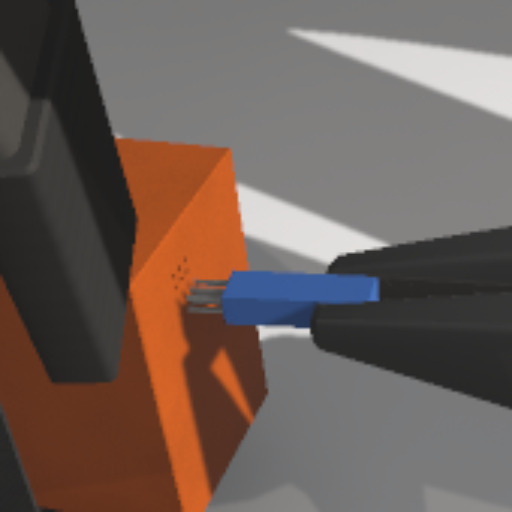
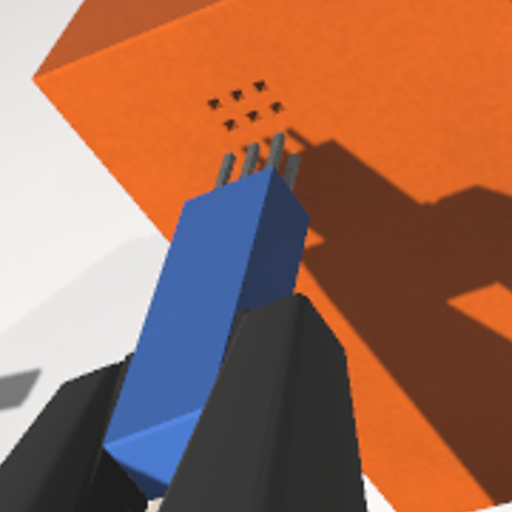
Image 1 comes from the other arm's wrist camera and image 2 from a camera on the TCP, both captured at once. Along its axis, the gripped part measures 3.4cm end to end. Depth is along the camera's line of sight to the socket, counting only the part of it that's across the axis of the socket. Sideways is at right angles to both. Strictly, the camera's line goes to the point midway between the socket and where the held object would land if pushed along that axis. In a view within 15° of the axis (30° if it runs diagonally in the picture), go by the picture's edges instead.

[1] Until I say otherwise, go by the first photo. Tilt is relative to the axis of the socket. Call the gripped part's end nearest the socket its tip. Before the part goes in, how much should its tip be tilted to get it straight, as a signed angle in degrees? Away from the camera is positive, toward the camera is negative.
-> +6.4°
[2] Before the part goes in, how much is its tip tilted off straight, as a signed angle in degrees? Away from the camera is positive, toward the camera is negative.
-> -6.4°
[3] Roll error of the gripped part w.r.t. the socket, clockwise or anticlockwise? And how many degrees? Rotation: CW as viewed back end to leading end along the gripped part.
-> clockwise, 2.8 degrees
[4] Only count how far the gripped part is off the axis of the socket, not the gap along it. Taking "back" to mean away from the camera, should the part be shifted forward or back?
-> forward
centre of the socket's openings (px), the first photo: (180, 274)
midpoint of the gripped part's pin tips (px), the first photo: (191, 295)
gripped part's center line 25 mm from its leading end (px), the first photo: (323, 301)
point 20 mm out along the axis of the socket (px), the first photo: (281, 288)
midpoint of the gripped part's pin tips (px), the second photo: (262, 156)
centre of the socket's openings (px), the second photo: (246, 107)
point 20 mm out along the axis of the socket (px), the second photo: (168, 270)
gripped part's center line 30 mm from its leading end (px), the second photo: (191, 410)
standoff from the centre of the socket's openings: 1.7 mm
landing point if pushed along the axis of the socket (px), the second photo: (268, 143)
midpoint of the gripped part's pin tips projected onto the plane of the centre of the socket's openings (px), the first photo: (183, 294)
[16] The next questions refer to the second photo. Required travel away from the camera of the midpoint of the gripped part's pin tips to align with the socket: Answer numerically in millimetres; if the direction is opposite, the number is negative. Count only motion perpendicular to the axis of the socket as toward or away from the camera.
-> -3.0
